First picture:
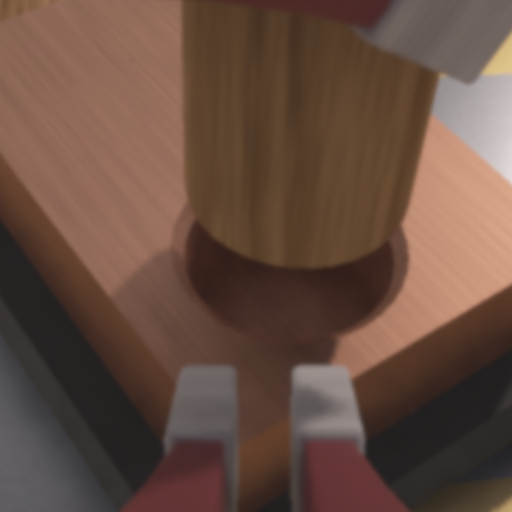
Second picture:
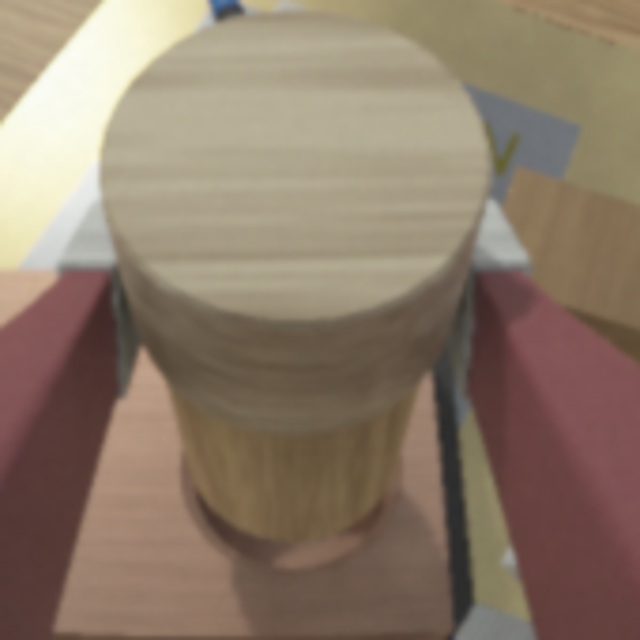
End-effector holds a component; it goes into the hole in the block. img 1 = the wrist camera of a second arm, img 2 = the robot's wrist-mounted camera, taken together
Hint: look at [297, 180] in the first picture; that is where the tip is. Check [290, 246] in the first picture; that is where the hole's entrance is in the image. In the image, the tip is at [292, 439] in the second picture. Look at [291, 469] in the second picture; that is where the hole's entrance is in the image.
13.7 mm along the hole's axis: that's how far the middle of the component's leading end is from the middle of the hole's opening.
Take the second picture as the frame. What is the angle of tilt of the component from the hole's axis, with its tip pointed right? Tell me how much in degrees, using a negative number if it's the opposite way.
0

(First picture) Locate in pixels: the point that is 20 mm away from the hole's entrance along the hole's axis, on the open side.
[300, 146]

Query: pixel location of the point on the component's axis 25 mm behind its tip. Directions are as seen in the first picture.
[313, 29]

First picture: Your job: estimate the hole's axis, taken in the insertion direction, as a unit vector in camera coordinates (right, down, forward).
[-0.05, 0.63, 0.78]

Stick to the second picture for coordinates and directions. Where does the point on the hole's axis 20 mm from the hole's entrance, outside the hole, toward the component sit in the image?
[291, 423]

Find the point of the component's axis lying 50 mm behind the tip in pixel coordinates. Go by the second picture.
[293, 264]

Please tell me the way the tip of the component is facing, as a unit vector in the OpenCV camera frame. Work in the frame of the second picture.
[0.00, 0.63, 0.78]

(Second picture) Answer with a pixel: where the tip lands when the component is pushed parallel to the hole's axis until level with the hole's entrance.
[292, 469]

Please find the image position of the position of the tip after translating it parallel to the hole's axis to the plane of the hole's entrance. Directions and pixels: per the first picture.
[291, 246]
